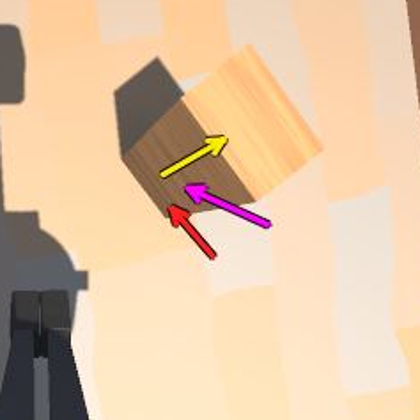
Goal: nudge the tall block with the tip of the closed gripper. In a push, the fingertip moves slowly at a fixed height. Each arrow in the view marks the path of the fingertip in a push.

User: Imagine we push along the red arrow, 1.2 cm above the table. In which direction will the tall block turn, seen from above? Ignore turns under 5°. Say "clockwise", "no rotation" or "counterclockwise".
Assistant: clockwise
